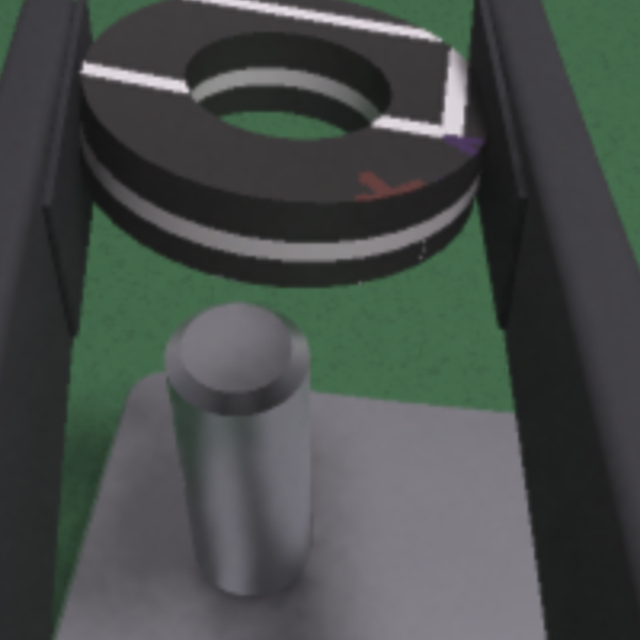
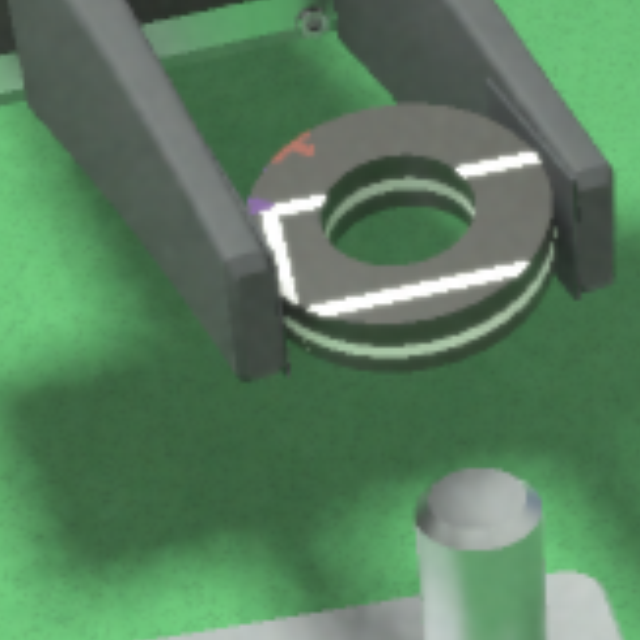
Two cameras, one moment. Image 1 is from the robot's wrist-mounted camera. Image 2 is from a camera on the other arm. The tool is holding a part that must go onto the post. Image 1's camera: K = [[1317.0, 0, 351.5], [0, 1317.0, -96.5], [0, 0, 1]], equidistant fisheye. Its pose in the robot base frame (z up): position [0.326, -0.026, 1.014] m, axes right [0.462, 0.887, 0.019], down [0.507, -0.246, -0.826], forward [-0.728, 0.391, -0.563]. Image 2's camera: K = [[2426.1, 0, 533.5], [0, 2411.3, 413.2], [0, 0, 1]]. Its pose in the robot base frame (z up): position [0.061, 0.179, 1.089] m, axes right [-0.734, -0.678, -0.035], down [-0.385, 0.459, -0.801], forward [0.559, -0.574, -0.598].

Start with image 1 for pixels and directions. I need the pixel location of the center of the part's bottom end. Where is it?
(278, 164)

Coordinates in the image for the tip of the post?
(236, 347)

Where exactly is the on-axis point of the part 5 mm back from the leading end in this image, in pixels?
(283, 119)

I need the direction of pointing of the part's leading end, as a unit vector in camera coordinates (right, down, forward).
[-0.13, 0.92, 0.37]

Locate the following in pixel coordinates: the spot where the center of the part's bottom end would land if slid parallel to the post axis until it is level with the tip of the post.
(284, 383)

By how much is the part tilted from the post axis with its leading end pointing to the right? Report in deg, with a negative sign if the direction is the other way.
-7

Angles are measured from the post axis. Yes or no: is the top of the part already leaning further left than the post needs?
no

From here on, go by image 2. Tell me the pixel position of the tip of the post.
(477, 498)

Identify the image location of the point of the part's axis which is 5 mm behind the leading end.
(401, 232)

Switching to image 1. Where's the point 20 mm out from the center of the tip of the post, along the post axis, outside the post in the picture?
(228, 234)

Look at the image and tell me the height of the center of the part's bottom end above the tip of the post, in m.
0.0358 m

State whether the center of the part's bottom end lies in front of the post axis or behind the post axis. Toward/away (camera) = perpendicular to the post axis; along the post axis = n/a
in front

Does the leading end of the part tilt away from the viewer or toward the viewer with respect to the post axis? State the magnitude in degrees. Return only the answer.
toward, 11°

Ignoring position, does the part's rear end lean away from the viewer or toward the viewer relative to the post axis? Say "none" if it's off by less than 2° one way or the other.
away

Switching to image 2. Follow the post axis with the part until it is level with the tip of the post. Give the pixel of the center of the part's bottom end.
(423, 486)

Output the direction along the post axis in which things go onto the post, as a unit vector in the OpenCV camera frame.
[0.04, 0.80, 0.60]

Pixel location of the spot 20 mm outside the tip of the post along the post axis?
(469, 375)

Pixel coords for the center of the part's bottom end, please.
(405, 260)

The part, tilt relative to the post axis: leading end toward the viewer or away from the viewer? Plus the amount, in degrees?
away, 13°
